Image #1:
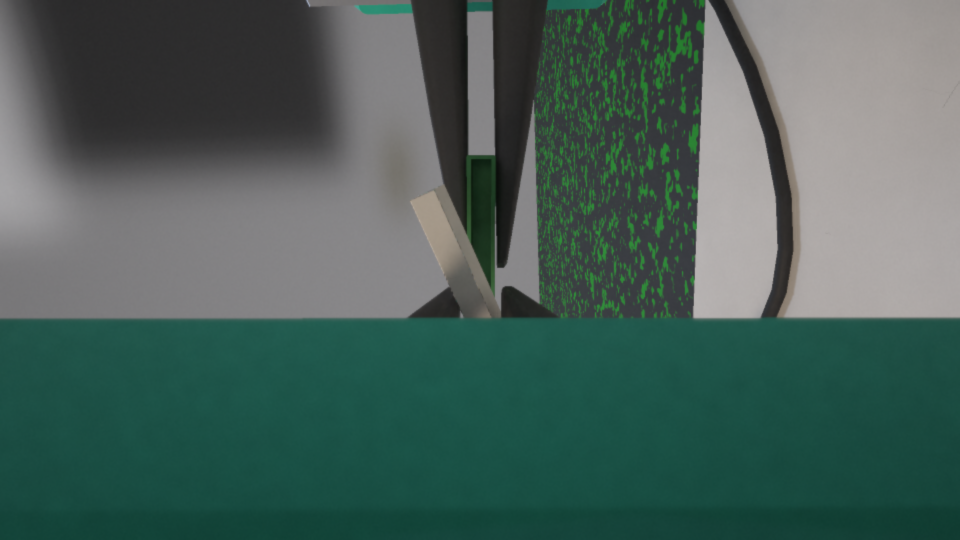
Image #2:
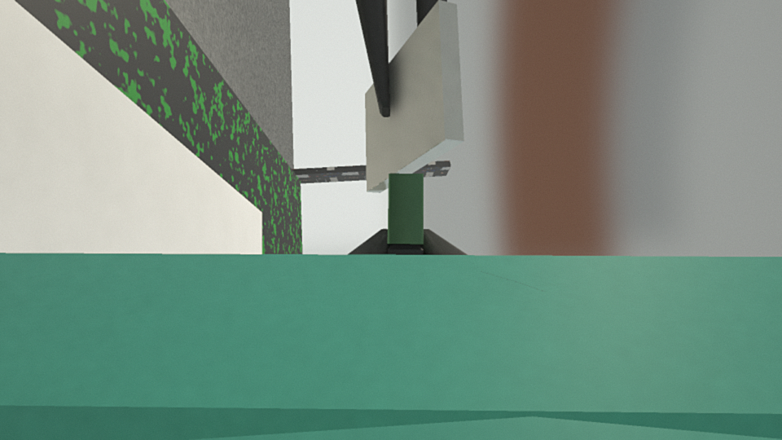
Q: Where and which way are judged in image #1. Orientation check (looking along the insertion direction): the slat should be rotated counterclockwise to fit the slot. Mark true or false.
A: False

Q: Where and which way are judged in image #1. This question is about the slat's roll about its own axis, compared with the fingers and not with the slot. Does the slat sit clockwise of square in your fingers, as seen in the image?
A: No

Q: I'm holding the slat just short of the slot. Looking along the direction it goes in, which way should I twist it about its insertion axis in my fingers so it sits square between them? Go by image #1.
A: Clockwise

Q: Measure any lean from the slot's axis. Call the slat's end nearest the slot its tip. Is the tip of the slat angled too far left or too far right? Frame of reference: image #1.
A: Too far left

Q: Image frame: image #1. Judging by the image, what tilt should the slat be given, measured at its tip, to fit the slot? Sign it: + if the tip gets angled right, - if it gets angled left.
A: 2°

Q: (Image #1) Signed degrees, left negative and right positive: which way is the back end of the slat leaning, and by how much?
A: +2°

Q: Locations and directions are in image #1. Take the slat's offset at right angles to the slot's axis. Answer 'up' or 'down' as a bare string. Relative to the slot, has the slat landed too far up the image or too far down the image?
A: down
